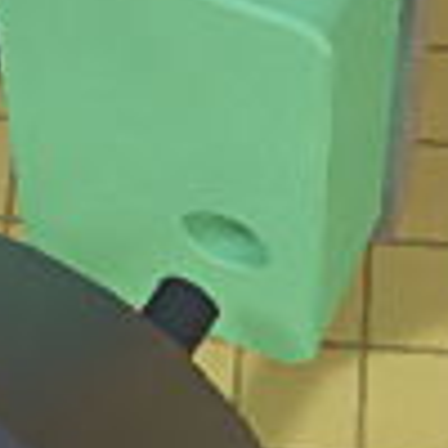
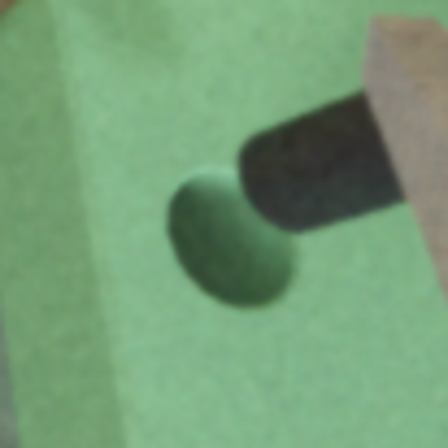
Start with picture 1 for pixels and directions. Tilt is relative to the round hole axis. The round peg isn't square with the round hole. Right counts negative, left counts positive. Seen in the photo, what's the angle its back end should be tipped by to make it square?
-6°

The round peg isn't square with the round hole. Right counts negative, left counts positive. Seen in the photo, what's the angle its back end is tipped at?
6°

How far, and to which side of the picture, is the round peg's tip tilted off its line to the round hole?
6° to the right

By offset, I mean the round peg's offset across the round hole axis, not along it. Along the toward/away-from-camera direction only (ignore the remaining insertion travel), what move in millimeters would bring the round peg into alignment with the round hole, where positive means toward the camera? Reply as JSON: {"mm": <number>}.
{"mm": 3.1}

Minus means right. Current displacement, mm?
0.6 mm

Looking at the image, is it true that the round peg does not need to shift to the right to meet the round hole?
No
